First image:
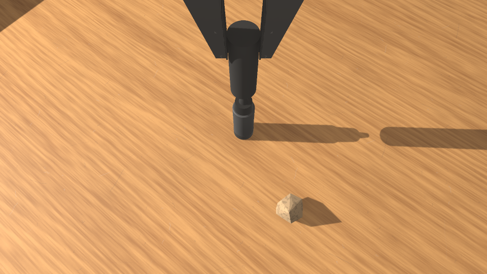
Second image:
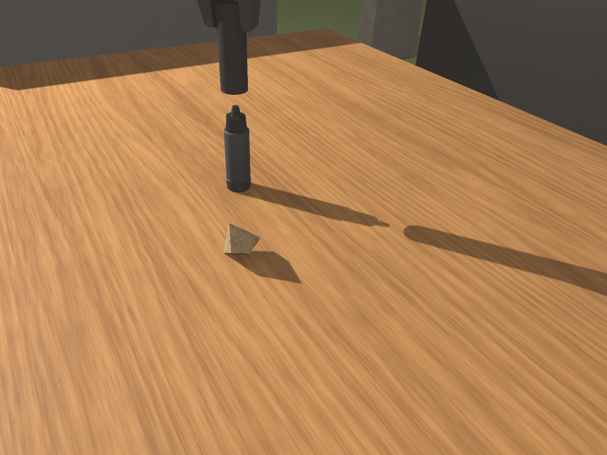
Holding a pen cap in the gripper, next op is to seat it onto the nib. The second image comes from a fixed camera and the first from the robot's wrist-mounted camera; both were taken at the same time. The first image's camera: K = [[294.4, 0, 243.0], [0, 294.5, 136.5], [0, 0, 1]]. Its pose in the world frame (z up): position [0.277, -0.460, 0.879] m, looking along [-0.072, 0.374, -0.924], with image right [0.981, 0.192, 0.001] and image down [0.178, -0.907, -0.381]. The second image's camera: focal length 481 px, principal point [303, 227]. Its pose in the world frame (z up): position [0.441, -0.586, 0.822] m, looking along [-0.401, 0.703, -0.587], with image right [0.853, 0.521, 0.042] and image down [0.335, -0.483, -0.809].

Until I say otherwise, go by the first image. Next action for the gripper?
It's lined up and straight, so guide it straight on.
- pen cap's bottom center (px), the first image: [243, 88]
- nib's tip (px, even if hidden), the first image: [243, 96]
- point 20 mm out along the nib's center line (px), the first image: [243, 79]
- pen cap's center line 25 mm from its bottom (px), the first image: [243, 64]
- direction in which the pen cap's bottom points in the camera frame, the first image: [0.00, 0.38, 0.92]
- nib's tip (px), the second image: [235, 106]
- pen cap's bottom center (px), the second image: [234, 90]
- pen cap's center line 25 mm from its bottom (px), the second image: [232, 48]
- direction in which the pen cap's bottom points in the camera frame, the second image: [-0.04, 0.81, 0.59]
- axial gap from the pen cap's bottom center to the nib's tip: 10.3 mm
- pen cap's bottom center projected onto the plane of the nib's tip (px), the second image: [235, 106]
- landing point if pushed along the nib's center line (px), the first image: [243, 96]
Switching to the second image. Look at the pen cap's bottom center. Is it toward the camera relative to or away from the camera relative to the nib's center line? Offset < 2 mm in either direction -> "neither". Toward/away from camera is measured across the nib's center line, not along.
neither
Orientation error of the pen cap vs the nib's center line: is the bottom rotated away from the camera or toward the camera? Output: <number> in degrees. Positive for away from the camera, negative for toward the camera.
0
